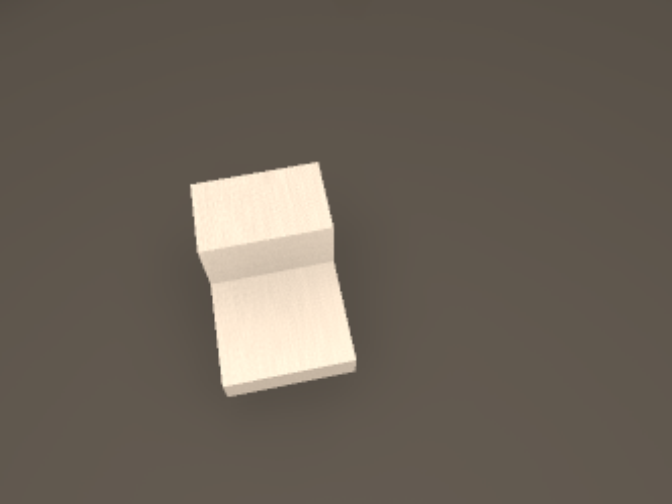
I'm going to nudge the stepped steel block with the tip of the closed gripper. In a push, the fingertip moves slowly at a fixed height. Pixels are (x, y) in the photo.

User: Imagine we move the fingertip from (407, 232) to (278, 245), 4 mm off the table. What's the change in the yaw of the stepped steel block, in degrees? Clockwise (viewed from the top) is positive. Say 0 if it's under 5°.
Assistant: -33
